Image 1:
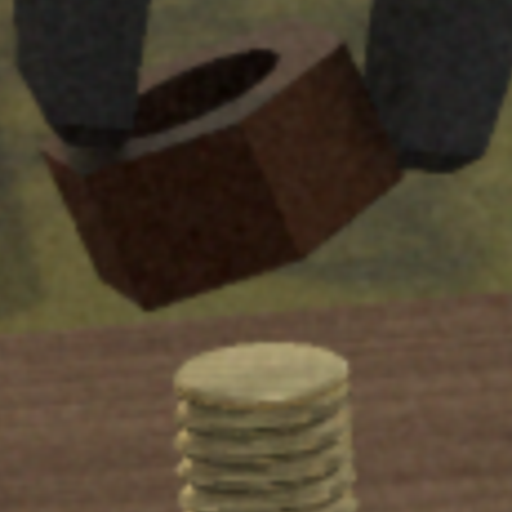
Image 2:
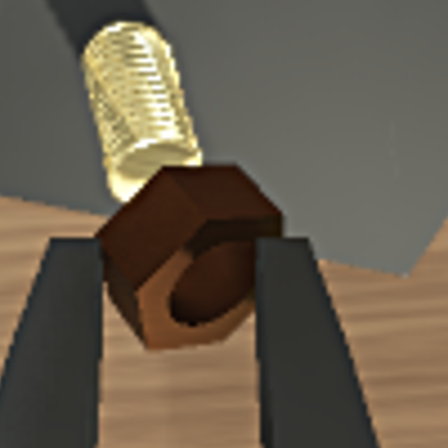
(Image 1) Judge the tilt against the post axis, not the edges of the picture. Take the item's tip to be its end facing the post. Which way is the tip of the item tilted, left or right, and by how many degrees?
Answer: Right, 20 degrees
